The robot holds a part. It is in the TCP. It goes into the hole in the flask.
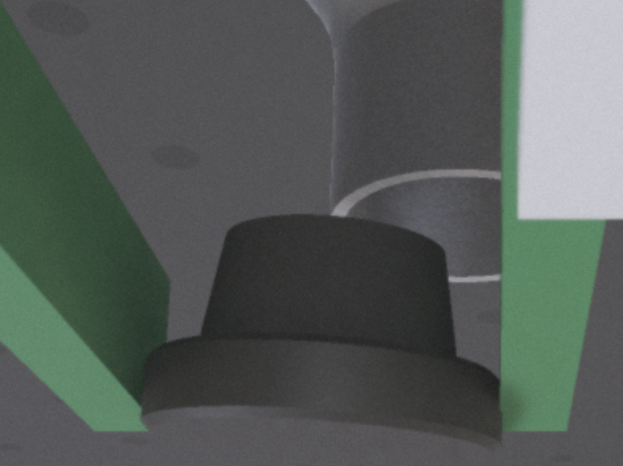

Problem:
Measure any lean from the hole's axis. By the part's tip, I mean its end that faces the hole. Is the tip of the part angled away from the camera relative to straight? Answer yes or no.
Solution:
no
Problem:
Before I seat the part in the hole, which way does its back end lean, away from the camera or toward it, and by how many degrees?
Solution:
Away from the camera, by 8 degrees.
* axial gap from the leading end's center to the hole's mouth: 0.84 cm
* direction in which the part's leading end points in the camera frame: [0.05, -0.99, 0.10]
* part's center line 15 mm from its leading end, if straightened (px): [333, 368]
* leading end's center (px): [336, 248]
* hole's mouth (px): [461, 230]
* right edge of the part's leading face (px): [445, 256]
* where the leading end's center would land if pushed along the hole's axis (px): [338, 183]
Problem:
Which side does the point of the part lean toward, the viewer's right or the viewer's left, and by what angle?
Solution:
The viewer's right, 3°
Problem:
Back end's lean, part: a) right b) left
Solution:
b
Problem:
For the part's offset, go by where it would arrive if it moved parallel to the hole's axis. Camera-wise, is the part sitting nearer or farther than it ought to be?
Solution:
nearer
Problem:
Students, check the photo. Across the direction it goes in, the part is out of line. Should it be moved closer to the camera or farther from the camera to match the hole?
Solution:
Farther
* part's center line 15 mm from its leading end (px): [328, 372]
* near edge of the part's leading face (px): [330, 215]
